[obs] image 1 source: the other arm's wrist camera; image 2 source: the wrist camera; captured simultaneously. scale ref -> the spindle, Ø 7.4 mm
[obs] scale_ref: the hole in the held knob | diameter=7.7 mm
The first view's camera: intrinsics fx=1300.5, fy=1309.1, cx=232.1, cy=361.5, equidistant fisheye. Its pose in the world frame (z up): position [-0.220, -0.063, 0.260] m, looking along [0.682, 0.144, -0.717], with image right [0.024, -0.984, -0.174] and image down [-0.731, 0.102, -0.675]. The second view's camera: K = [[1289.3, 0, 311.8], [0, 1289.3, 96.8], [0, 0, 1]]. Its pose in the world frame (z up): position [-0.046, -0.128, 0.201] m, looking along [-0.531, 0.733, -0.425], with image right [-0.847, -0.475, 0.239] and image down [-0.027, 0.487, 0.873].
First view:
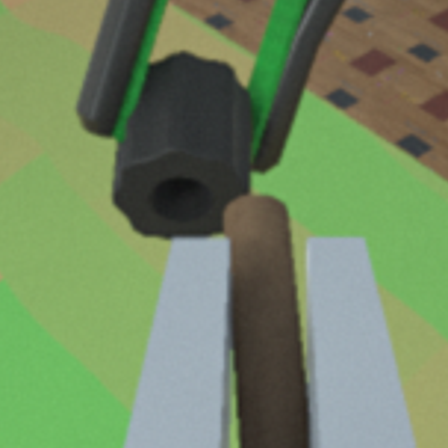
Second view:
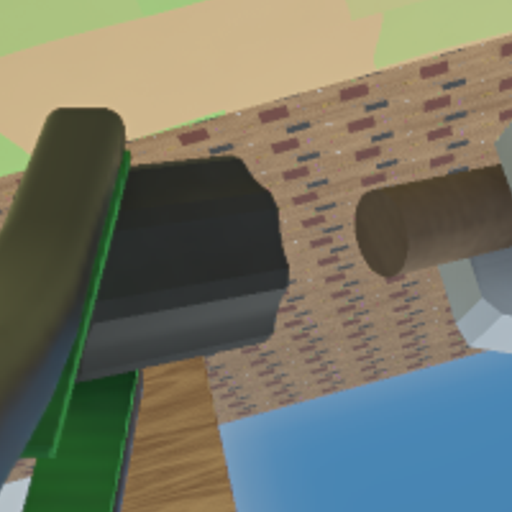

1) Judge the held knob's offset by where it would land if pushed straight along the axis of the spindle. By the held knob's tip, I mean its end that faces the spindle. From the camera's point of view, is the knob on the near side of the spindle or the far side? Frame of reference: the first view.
The far side.

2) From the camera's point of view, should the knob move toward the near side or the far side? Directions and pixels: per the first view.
Toward the near side.

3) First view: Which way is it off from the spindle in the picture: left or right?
Left

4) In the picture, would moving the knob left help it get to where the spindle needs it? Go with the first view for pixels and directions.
No

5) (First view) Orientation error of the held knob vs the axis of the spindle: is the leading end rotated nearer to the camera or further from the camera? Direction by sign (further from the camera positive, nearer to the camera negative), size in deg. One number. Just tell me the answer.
-1

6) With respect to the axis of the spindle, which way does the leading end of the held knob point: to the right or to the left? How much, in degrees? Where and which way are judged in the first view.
4° left

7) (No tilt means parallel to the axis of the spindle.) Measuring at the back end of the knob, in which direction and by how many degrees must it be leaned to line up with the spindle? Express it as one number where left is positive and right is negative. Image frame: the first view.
+4°
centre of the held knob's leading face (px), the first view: x=181, y=199
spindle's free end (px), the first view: x=256, y=216
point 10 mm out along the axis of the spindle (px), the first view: x=250, y=152
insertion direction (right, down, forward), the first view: [0.05, 0.81, -0.58]
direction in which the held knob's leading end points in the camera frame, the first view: [-0.01, 0.80, -0.60]
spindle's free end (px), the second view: x=380, y=233
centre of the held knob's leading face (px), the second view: x=236, y=251
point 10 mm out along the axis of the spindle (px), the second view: x=279, y=256
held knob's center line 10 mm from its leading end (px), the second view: x=132, y=267
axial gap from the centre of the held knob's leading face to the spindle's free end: 8.2 mm
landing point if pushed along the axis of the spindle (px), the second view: x=314, y=233
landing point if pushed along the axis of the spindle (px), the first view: x=183, y=252

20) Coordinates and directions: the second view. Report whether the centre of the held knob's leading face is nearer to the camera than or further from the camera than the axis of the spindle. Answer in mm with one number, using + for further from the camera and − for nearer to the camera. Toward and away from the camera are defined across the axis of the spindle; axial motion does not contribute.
10.1
